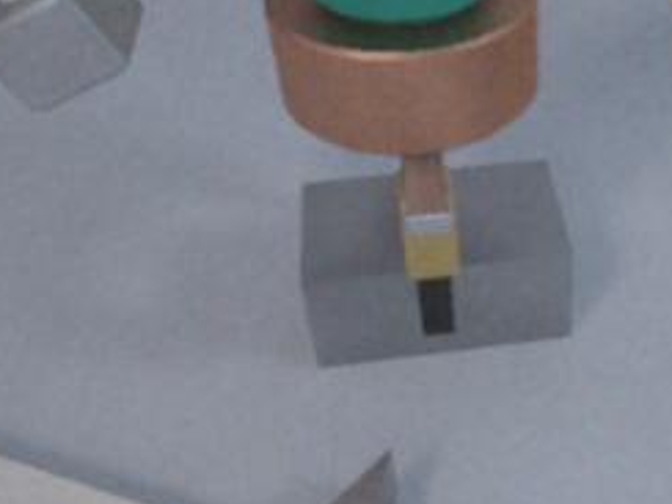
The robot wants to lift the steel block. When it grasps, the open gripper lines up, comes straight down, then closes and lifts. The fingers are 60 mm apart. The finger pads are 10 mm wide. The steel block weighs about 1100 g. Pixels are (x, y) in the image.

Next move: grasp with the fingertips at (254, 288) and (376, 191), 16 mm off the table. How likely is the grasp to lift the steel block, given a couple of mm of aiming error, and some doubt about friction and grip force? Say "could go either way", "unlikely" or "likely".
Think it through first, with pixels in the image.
Way in: clear.
The fingers overlap it by 21 mm from their tips.
They meet a corner or a slope.
That's too steep for friction to hold.
Answer: unlikely
